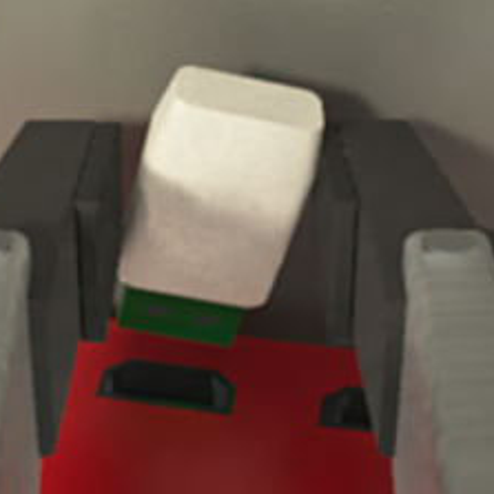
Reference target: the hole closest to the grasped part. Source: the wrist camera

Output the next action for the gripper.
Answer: Tilt the grasped part's back end 13.8° to the left and 2.9° further from the camera, pivoting on its tip. Turn it 9.9° clockwise, as seen from its back end. Move the grasped part 0.9 mm to the left and 5.1 mm nearer to the camera. Then guide it straight in.
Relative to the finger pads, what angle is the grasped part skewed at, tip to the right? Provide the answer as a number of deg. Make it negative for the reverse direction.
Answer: -14.2
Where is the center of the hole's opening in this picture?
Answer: [168, 385]
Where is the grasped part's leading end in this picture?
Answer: [173, 325]
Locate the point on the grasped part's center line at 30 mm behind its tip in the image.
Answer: [237, 136]
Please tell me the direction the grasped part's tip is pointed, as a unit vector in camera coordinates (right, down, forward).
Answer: [-0.24, 0.79, 0.56]
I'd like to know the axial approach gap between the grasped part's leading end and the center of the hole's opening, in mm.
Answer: 5.2 mm
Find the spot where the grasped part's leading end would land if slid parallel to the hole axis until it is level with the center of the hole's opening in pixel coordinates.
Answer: [174, 354]
